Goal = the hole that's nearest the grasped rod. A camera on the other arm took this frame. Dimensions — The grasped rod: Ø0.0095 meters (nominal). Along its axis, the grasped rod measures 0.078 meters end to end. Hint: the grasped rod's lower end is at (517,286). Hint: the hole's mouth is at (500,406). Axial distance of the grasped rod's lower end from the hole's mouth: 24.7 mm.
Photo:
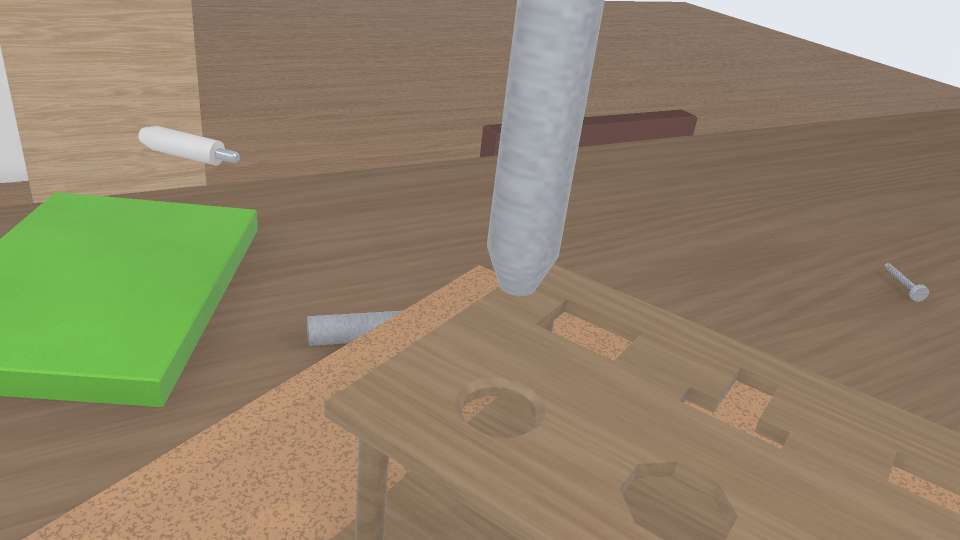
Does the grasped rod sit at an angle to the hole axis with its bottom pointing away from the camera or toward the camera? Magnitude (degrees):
0.2° toward

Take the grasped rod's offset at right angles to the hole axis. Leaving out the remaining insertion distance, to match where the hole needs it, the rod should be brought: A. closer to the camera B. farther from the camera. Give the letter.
B

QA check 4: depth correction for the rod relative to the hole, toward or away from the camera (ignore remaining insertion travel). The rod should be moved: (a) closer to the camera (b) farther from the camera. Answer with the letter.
b

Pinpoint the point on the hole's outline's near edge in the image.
(496,431)

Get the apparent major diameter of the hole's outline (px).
77

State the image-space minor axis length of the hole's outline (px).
50

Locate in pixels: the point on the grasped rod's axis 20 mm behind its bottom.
(538,145)

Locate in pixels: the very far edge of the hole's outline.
(503,382)

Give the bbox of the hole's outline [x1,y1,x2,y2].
[461, 382, 538, 432]

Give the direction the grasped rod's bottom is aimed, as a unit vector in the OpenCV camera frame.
[-0.11, 0.86, 0.49]

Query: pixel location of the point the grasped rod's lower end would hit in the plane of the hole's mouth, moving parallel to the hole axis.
(495,425)

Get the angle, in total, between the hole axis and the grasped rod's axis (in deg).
0.3

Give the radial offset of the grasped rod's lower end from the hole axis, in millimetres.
5
